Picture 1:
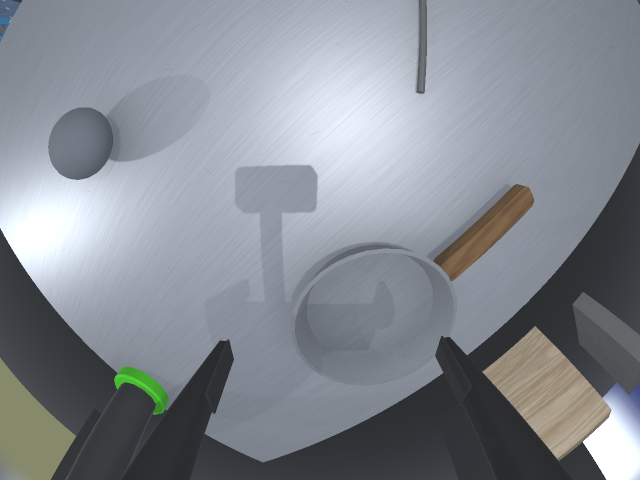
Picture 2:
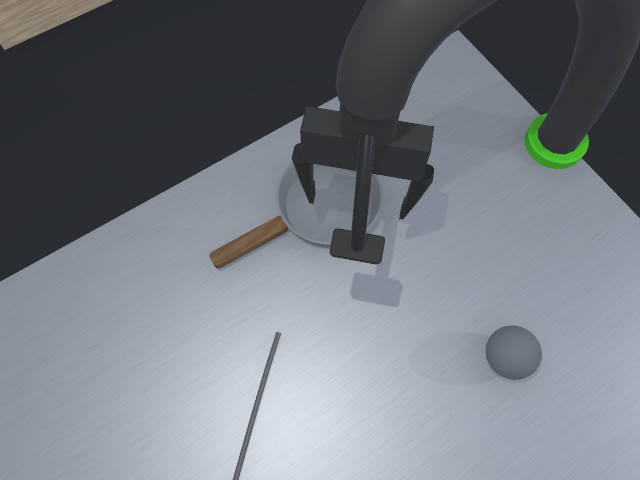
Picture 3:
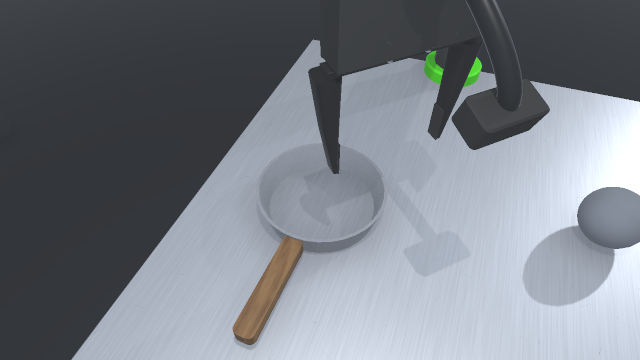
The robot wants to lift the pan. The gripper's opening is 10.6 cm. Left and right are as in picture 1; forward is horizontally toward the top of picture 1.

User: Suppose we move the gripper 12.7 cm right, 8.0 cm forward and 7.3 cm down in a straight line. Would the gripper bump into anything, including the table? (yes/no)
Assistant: no
